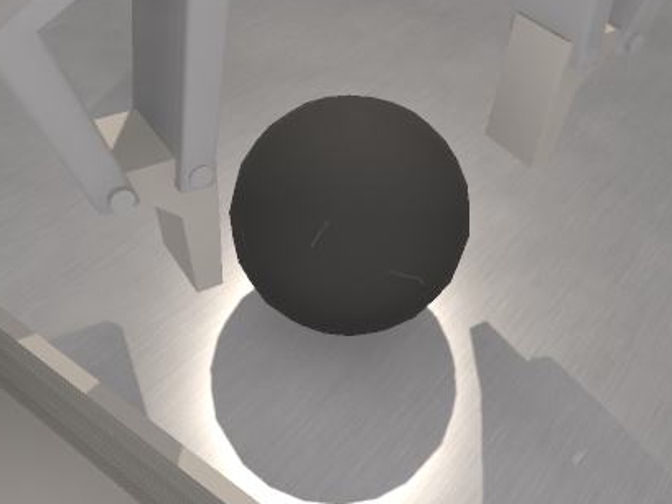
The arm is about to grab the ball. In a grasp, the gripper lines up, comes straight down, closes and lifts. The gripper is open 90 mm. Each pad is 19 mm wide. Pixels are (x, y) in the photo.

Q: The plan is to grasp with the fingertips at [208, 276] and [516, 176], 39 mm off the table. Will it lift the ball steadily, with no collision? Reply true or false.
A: true
